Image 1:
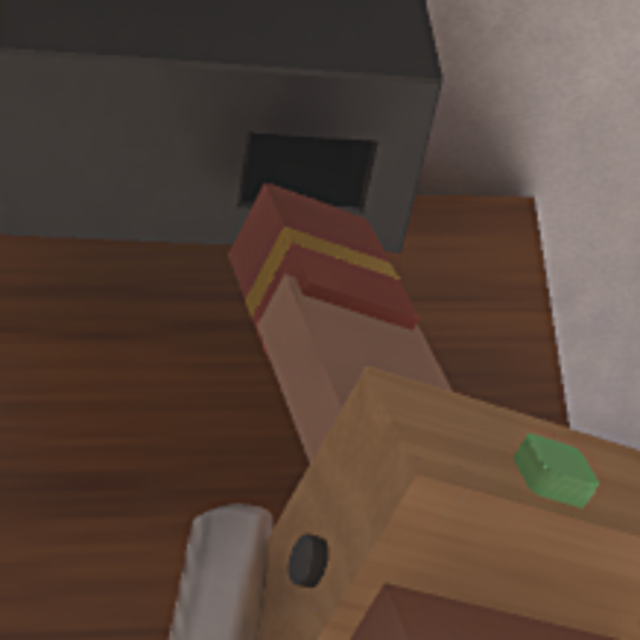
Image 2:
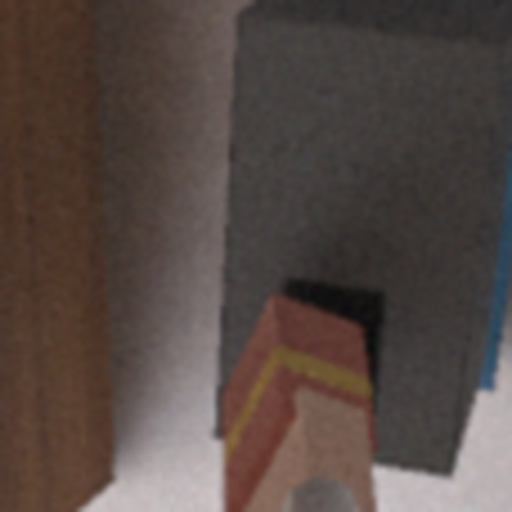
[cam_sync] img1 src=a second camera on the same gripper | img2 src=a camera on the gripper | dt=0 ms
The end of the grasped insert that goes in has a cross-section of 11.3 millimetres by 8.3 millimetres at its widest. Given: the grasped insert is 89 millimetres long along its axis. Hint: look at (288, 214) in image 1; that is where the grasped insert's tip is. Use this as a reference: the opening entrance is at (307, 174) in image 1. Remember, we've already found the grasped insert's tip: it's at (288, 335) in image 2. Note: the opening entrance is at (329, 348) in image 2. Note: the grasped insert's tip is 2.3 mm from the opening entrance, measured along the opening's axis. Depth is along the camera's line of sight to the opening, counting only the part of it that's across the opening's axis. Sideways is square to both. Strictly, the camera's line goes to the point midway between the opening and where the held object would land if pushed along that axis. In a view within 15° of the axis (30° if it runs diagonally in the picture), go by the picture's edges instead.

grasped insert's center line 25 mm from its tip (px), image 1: (348, 347)
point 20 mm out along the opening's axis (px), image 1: (326, 318)
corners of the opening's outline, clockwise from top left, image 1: (252, 136), (373, 144), (359, 210), (242, 204)
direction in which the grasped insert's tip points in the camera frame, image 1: [-0.29, -0.54, 0.79]
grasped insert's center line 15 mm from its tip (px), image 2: (294, 426)
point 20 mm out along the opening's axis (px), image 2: (281, 443)
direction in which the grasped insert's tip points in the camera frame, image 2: [0.02, -0.62, 0.78]
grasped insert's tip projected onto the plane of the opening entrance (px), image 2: (294, 326)
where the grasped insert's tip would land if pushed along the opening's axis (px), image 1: (286, 199)
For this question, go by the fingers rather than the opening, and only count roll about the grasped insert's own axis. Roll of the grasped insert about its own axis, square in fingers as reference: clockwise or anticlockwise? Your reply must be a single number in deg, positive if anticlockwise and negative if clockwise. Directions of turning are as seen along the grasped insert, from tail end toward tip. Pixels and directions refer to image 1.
-16.9
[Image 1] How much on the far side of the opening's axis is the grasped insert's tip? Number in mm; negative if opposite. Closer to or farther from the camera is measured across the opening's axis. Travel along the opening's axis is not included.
+2.9
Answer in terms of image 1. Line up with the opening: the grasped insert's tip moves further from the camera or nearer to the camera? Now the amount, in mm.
nearer, 2.9 mm
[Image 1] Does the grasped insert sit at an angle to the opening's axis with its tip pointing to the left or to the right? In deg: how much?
left, 9.0 deg
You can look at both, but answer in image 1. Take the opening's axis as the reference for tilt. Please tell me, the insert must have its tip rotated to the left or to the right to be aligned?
To the right.
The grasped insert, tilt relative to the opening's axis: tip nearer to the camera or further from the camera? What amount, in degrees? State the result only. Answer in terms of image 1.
further, 13.2 deg
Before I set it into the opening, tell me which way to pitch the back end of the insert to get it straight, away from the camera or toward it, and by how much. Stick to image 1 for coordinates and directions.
Away from the camera by 13.2°
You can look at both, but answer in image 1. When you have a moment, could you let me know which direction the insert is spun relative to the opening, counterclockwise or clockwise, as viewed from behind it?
Clockwise
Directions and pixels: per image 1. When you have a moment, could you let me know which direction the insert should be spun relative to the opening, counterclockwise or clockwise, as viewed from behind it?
Counterclockwise
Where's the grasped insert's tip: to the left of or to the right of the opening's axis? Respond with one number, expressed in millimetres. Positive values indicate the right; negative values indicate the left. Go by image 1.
-2.3
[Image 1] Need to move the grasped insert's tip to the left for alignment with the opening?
no
